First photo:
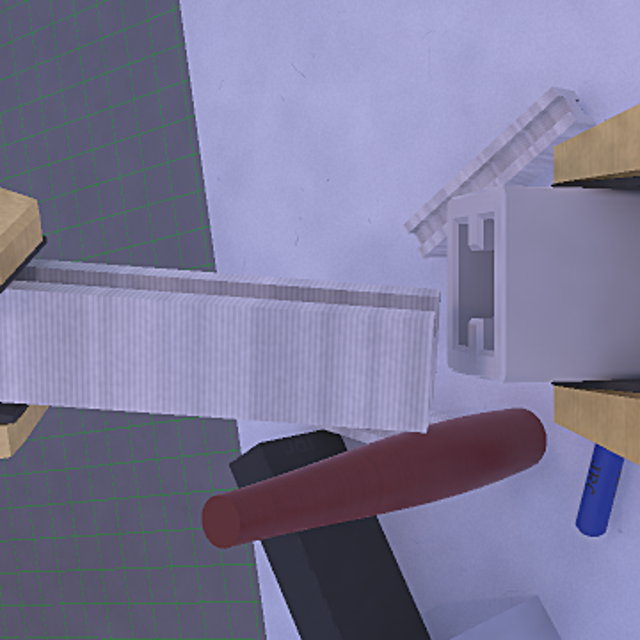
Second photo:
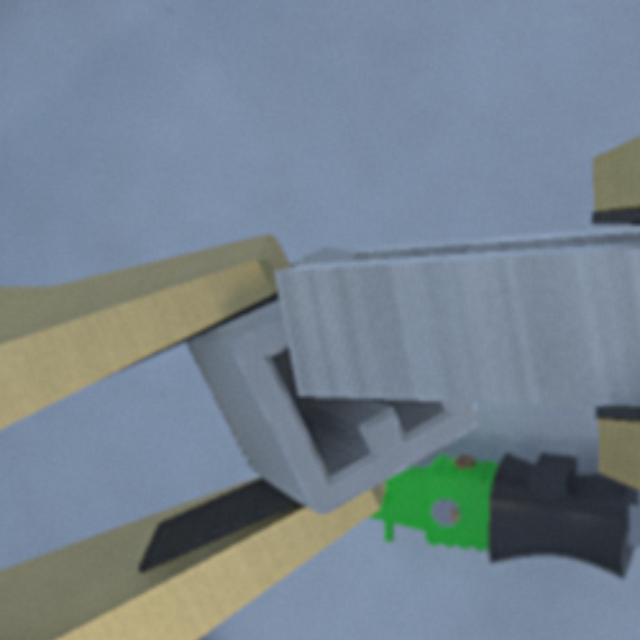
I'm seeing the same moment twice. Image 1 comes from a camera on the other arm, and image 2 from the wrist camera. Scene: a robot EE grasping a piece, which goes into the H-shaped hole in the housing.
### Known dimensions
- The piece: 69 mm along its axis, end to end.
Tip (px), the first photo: [434, 358]
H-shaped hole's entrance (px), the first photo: [472, 284]
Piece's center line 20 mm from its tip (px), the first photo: [262, 346]
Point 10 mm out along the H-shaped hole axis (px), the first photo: [389, 284]
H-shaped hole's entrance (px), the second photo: [361, 385]
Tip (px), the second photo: [338, 319]
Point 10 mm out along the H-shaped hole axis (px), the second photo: [389, 395]
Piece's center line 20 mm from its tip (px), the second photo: [456, 317]
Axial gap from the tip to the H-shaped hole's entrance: 4.7 mm
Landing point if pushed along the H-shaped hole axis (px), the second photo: [325, 316]
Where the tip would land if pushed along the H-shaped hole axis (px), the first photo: [472, 357]
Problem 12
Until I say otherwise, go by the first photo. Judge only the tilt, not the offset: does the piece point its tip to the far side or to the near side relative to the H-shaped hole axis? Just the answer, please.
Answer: Near side
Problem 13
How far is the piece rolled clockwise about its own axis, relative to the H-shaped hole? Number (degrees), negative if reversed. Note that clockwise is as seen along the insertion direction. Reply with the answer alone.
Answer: +15
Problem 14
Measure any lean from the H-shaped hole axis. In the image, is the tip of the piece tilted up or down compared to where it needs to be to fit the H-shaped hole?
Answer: down
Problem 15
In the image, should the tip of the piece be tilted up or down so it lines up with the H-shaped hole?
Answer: up
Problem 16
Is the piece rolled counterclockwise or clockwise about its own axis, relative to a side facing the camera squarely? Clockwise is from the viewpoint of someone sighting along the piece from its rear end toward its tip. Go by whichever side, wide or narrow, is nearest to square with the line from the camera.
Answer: Clockwise
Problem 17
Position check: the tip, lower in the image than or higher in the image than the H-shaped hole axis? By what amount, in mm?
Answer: 8.7 mm lower
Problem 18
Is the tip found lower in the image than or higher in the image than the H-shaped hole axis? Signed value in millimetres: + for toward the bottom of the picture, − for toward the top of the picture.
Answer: +8.7
